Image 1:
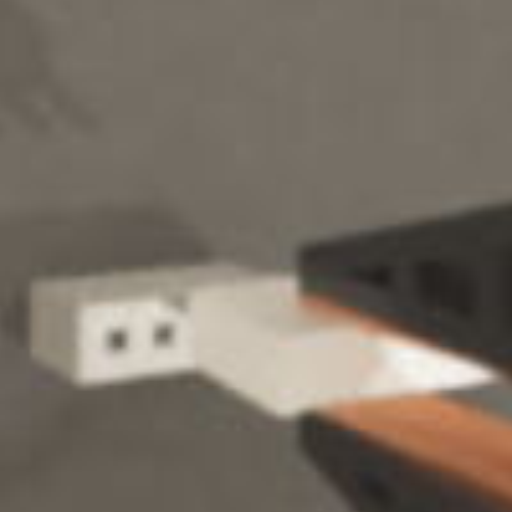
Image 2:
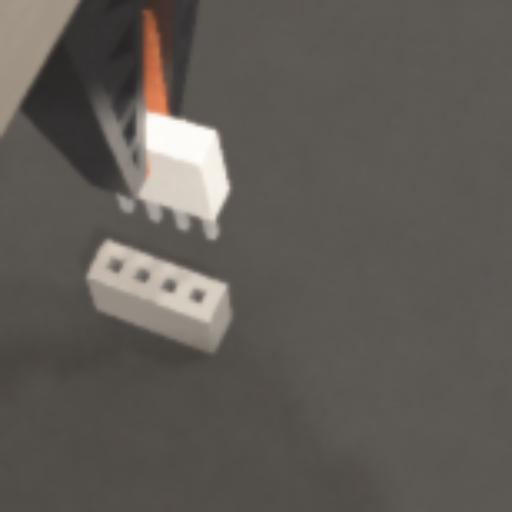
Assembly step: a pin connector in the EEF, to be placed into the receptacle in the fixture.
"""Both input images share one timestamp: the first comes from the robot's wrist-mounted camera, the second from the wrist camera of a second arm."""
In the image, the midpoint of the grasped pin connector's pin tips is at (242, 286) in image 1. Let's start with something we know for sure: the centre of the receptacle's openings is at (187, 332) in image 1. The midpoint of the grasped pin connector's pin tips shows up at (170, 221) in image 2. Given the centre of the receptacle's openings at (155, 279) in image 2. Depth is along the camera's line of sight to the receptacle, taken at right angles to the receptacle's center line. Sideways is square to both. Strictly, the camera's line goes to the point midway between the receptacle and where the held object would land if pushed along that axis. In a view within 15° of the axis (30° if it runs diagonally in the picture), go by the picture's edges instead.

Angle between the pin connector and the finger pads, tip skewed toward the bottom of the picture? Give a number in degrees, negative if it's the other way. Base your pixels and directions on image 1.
-1
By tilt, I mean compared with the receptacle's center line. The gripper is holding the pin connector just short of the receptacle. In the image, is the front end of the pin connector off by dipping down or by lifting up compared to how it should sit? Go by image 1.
up
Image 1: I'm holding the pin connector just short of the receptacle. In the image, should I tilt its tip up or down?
Down
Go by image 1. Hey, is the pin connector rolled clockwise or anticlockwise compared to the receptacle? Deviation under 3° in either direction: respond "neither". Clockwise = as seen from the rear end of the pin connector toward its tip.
neither
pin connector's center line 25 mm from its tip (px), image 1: (376, 345)
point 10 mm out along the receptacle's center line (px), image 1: (234, 352)
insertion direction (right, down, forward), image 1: [-0.55, -0.06, 0.83]
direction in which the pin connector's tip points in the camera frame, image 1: [-0.50, -0.09, 0.86]
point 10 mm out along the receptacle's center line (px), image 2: (149, 252)
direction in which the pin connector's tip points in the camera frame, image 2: [0.06, 0.48, 0.88]
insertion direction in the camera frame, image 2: [0.01, 0.48, 0.88]
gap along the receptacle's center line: 10.1 mm
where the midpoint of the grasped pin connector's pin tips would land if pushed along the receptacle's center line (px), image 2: (175, 249)
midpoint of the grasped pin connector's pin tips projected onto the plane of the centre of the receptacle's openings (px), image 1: (194, 269)
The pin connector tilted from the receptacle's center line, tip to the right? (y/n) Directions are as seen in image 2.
yes
